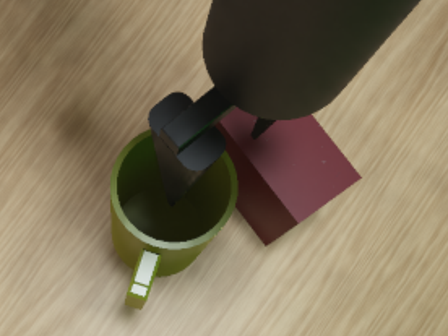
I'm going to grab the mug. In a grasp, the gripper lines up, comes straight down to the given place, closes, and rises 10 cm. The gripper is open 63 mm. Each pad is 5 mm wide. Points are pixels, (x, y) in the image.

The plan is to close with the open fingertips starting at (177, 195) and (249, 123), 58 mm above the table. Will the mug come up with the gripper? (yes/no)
yes
